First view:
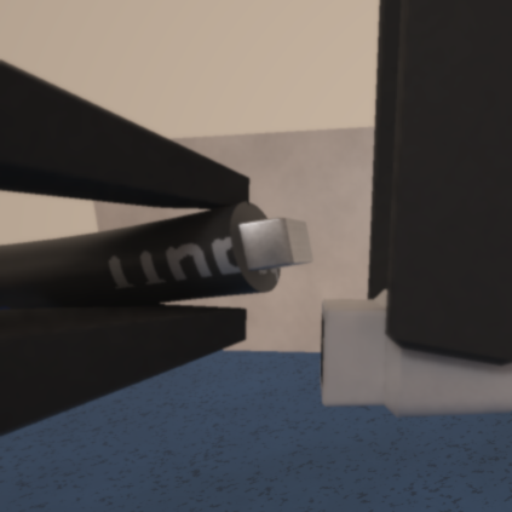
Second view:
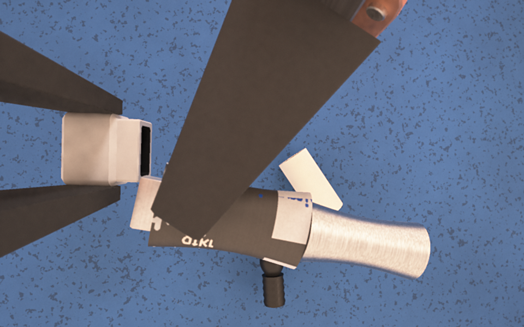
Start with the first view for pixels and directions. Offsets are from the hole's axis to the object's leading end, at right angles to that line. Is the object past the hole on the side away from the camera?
Yes

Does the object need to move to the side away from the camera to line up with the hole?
No

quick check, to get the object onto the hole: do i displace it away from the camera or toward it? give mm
toward the camera, 13.5 mm

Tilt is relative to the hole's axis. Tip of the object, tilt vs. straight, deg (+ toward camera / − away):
11°

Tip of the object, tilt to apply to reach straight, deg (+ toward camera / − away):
-11°

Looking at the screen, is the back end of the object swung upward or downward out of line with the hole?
downward

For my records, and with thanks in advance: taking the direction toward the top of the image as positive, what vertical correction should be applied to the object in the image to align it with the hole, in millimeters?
-14.4 mm

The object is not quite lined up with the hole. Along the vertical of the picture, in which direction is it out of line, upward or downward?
Upward

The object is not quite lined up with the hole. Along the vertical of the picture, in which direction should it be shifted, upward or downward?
Downward
